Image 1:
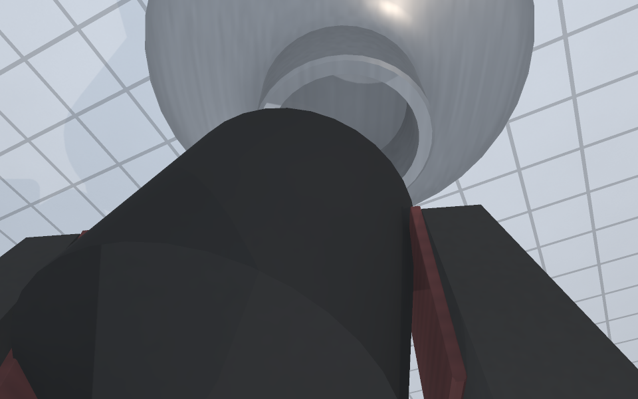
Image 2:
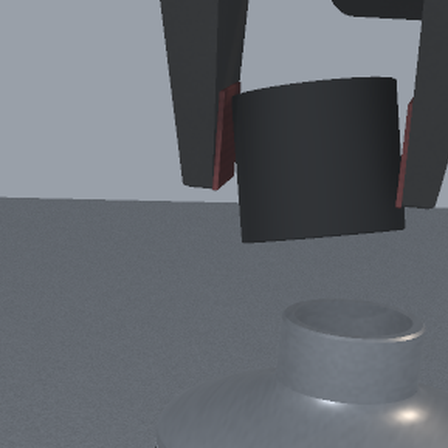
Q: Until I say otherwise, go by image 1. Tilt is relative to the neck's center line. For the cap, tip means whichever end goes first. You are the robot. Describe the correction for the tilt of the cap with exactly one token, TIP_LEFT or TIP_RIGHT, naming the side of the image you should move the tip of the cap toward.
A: TIP_LEFT
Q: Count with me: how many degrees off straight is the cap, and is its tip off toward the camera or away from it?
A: 10 degrees, away from the camera.
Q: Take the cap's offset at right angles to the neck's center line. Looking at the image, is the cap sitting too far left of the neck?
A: Yes
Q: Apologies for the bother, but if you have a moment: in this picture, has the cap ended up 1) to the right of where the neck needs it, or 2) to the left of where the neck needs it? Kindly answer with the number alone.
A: 2
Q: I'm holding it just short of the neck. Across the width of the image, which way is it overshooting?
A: To the left.
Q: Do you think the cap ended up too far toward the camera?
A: No
